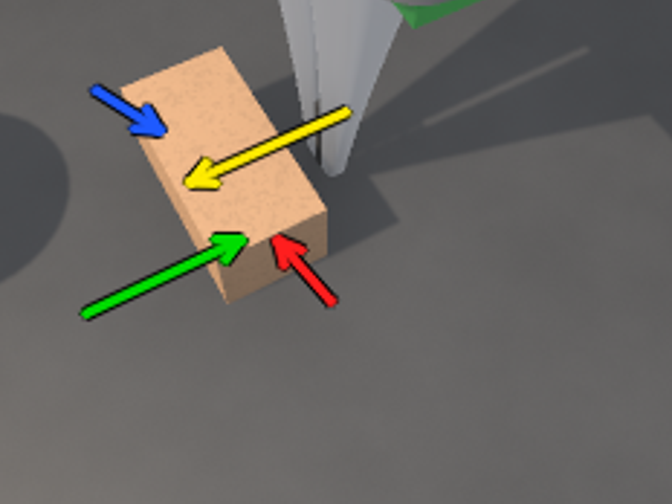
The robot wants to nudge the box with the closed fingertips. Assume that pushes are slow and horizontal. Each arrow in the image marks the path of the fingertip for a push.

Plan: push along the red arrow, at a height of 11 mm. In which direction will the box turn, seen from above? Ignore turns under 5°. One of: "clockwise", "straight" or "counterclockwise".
straight
